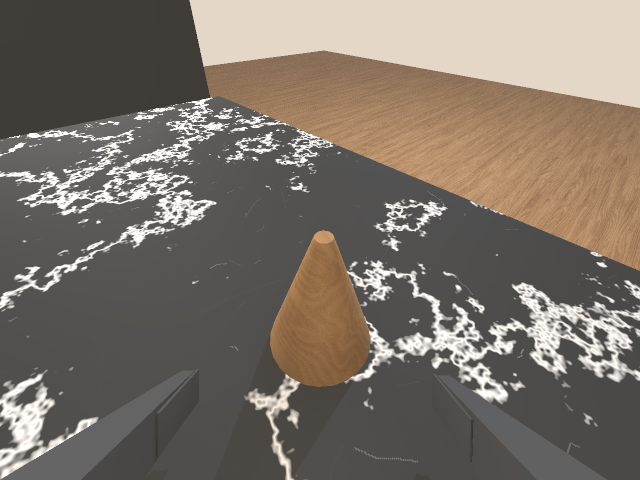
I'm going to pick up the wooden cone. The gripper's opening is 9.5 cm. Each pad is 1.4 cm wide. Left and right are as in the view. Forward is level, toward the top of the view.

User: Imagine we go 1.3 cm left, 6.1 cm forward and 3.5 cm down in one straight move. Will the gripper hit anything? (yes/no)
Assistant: yes
